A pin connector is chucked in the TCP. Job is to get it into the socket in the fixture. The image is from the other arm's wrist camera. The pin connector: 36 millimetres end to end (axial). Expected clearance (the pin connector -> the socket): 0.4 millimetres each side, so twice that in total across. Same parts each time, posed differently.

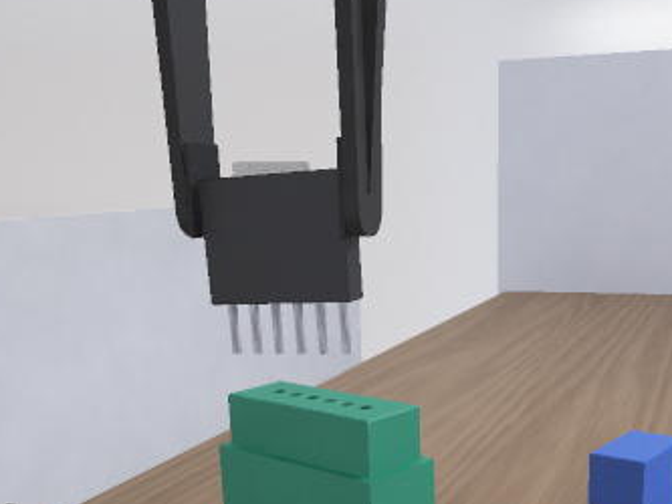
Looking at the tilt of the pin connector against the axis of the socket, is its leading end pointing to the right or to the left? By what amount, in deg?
Right, 2 degrees

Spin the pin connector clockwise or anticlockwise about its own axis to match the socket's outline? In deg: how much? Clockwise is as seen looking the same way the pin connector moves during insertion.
Clockwise, 19 degrees

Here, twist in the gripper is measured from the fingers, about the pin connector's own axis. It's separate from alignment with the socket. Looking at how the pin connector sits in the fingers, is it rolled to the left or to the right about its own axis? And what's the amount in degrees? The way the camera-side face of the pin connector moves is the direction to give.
0 degrees

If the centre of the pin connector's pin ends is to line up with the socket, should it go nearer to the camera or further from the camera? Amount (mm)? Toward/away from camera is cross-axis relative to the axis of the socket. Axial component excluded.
Further, 1.6 mm
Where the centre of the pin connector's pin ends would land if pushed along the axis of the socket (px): x=293, y=402

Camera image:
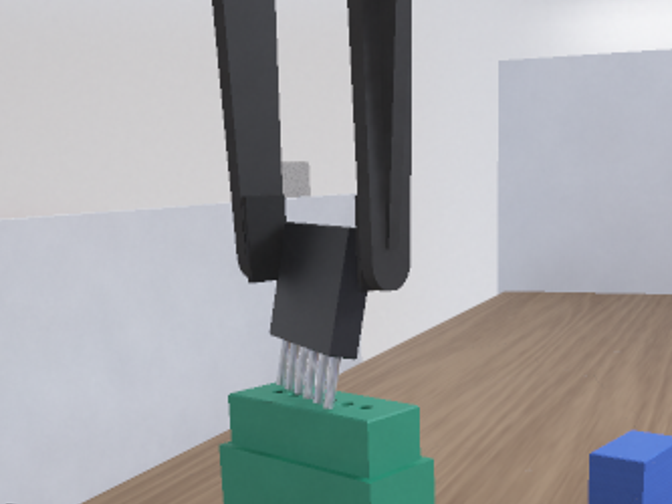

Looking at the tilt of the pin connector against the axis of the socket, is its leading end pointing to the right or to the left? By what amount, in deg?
Left, 11 degrees

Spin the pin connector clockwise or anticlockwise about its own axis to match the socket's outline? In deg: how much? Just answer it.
Anticlockwise, 21 degrees

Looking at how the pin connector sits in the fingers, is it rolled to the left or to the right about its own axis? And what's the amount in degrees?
Left, 20 degrees

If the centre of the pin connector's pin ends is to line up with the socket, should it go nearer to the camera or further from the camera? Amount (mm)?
Nearer, 2.0 mm
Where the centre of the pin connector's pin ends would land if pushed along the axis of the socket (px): x=303, y=397

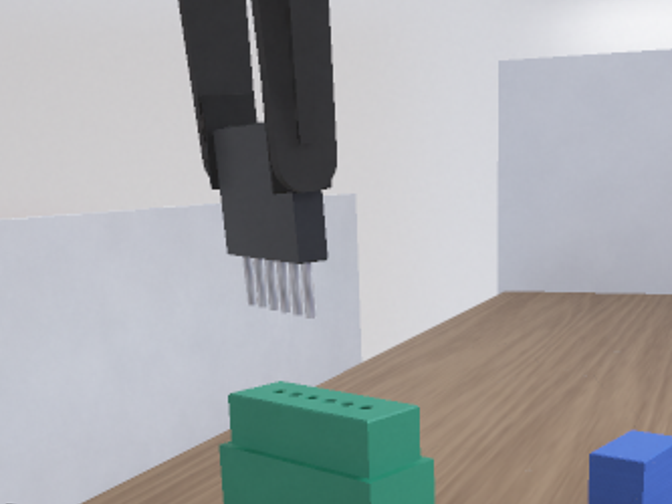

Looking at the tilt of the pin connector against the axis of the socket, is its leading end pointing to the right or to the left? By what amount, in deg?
Right, 2 degrees

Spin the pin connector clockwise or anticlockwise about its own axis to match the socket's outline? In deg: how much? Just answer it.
Anticlockwise, 16 degrees

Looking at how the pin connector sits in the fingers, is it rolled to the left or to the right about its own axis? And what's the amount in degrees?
Right, 4 degrees

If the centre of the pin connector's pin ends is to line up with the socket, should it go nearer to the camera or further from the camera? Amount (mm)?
Further, 4.4 mm
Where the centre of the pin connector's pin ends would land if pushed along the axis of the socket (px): x=285, y=405

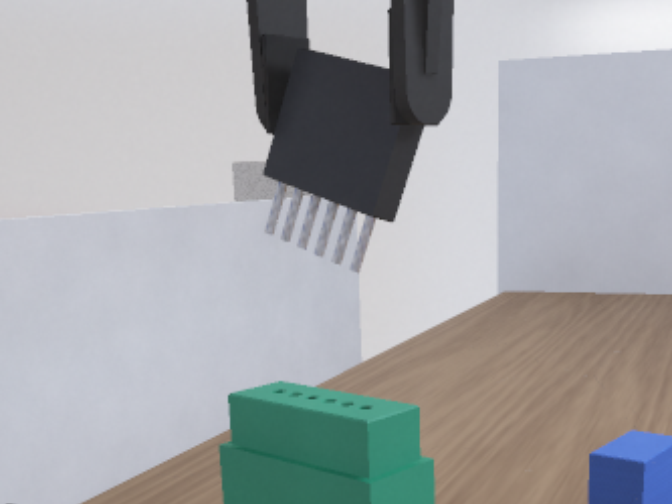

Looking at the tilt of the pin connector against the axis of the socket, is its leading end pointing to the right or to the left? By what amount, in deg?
Left, 19 degrees

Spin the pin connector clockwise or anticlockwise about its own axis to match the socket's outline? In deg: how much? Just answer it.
Anticlockwise, 2 degrees

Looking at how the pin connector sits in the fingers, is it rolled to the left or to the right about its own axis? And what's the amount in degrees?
Right, 5 degrees

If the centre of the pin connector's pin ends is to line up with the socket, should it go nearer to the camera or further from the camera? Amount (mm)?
Further, 6.9 mm
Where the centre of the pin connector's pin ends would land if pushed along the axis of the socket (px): x=317, y=406

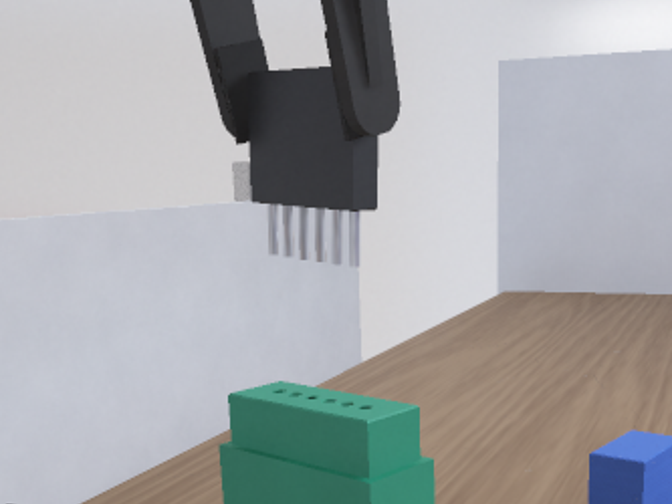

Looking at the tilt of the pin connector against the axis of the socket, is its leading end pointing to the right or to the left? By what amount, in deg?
Left, 2 degrees

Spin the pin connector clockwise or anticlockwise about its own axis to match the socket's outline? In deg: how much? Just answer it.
Anticlockwise, 5 degrees

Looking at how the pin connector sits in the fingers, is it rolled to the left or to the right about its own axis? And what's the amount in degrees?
0 degrees

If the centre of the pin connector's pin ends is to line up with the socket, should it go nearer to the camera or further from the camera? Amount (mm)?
Further, 2.0 mm
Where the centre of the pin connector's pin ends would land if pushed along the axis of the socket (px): x=319, y=401
